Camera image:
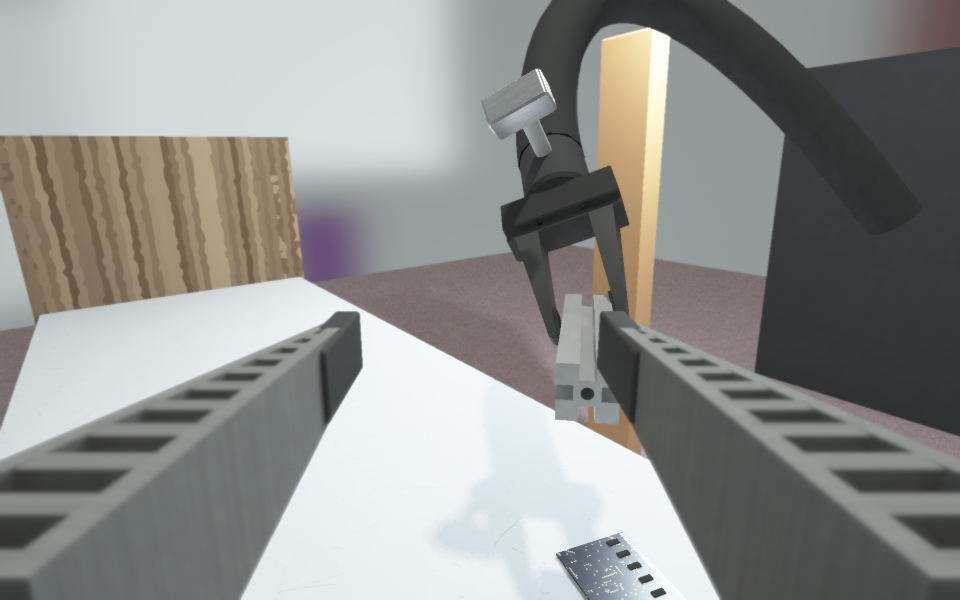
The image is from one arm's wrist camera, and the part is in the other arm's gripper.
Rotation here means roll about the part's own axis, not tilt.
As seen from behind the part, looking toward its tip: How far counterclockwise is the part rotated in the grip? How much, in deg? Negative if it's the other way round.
20

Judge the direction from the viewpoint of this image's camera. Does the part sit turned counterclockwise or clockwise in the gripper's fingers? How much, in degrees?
20° clockwise

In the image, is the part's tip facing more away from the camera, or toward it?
toward
